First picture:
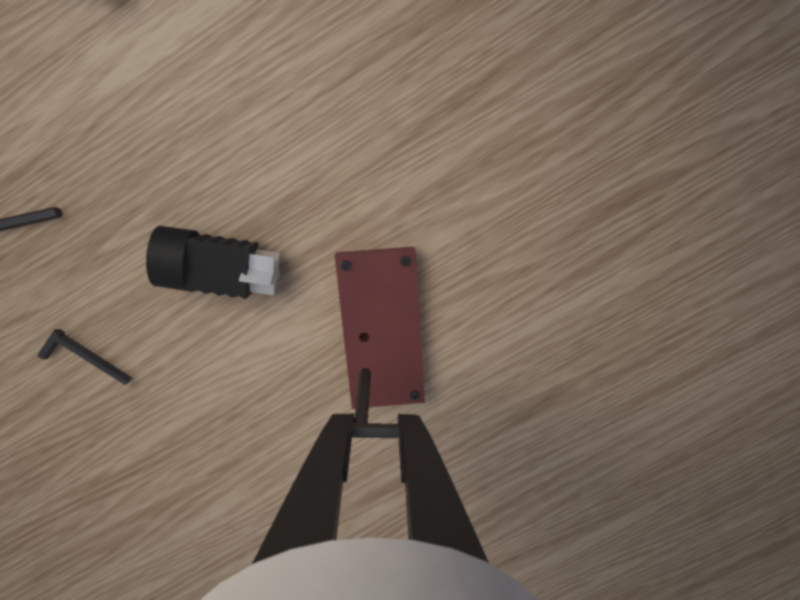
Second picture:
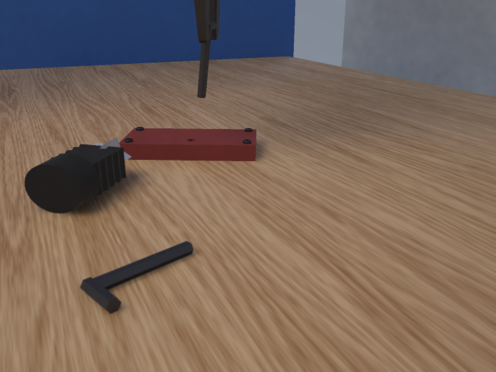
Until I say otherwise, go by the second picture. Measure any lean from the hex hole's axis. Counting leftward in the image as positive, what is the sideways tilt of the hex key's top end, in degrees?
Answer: -6°

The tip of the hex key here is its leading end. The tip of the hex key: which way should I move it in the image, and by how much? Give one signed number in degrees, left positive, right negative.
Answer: -6°

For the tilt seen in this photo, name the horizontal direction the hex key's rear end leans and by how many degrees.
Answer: Right, 6°

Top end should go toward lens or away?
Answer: away

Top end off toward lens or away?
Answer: toward

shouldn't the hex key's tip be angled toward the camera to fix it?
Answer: yes

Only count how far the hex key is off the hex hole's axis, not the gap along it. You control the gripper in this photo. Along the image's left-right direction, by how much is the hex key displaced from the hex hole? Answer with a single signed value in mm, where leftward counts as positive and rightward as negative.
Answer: -7.5 mm

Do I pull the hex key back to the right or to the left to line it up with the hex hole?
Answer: left
